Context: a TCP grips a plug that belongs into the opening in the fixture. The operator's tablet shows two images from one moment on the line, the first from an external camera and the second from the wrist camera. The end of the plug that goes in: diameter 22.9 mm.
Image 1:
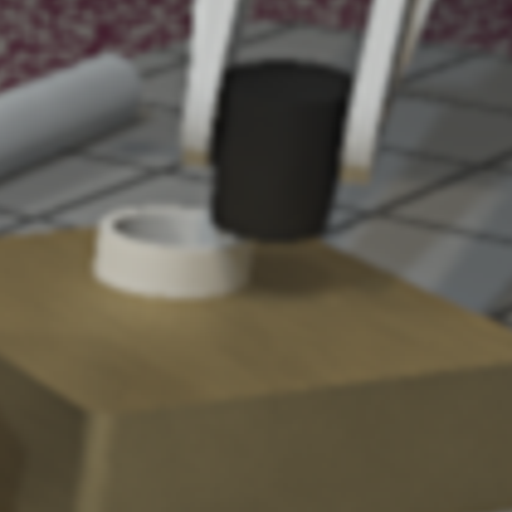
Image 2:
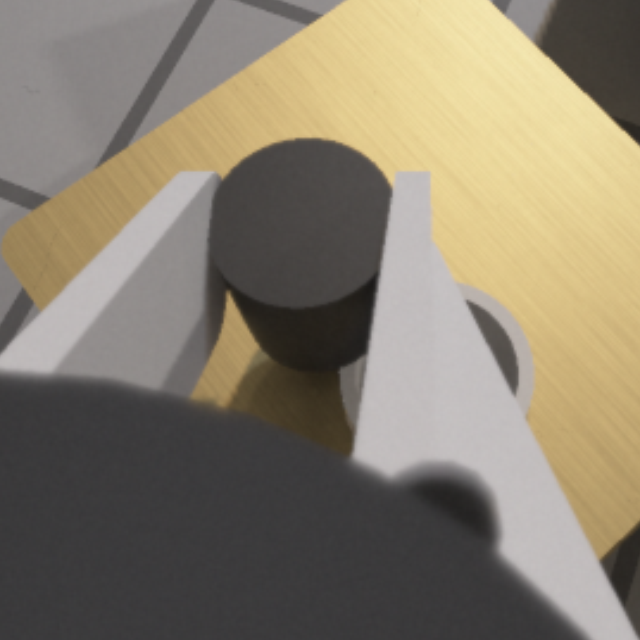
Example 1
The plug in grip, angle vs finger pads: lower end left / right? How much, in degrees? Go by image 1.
0.0°
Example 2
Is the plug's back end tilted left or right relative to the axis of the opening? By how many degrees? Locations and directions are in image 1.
0.3° right
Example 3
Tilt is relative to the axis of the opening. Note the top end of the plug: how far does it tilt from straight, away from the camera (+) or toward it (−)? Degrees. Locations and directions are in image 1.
-4.6°
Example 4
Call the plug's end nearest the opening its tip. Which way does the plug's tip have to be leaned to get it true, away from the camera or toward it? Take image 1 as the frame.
Toward
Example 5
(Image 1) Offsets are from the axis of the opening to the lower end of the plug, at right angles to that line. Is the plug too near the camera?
Yes
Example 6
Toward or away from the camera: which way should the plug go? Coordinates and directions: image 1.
Away from the camera
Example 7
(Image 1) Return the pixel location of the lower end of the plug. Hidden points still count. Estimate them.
[268, 222]
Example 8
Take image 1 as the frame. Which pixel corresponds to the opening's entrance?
[177, 228]
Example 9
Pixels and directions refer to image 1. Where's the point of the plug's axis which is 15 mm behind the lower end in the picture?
[280, 140]
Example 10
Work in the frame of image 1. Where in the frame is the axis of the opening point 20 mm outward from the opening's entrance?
[191, 119]
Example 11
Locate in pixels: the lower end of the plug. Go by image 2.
[318, 303]
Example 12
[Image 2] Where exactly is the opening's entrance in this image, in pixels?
[437, 371]
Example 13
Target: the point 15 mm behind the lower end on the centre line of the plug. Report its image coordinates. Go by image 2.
[309, 256]
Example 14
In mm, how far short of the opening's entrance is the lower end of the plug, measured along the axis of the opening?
5.0 mm
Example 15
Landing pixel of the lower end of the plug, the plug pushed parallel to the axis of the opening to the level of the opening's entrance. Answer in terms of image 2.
[321, 314]
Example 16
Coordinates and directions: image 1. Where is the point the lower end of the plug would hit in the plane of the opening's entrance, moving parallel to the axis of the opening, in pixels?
[264, 250]
